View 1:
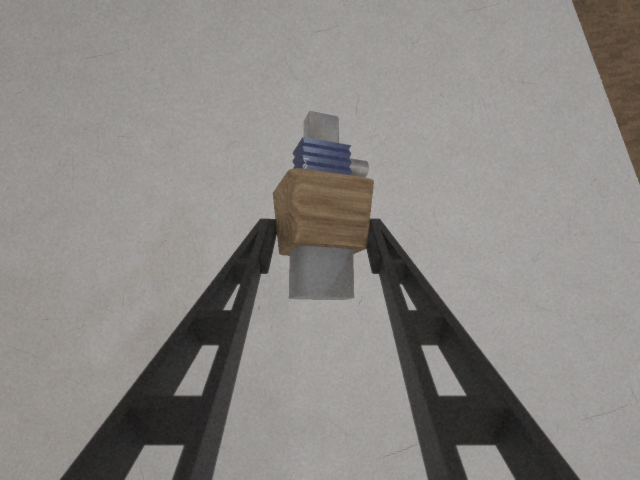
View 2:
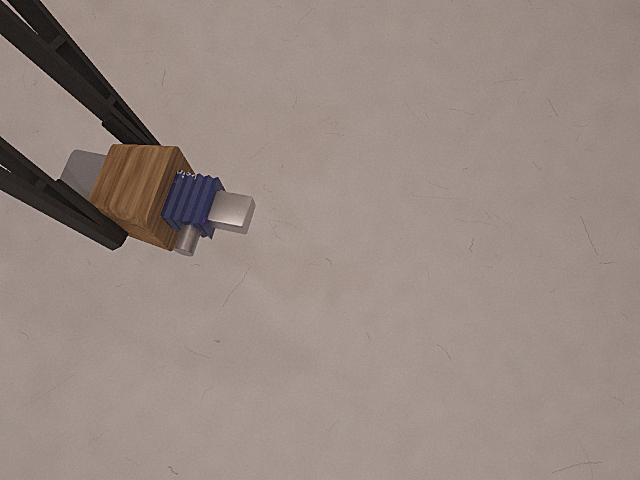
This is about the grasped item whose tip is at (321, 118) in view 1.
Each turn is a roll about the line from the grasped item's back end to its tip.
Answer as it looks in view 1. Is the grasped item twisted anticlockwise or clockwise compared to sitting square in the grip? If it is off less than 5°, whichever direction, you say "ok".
Clockwise
